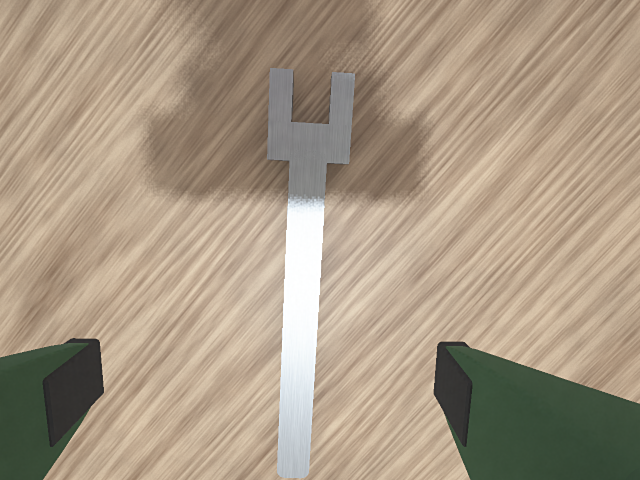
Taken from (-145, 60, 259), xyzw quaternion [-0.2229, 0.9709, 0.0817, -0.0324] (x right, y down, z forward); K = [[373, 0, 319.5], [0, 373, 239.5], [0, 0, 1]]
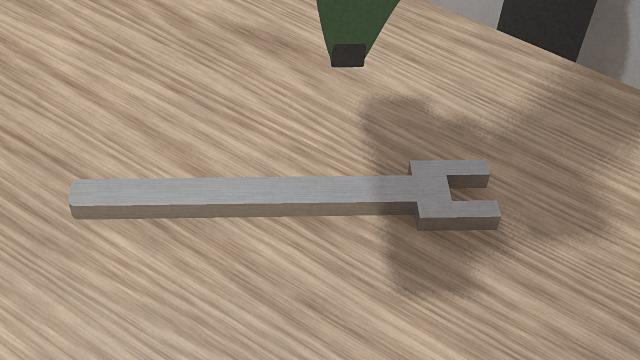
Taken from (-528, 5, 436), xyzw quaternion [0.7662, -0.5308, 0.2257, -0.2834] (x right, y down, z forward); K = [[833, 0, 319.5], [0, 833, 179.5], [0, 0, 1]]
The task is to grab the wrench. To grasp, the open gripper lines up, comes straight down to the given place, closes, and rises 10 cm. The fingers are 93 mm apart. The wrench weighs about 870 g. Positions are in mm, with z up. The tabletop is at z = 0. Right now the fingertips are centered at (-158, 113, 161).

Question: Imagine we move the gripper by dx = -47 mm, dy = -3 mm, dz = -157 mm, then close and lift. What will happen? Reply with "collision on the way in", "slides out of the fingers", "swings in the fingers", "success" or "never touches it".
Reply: collision on the way in
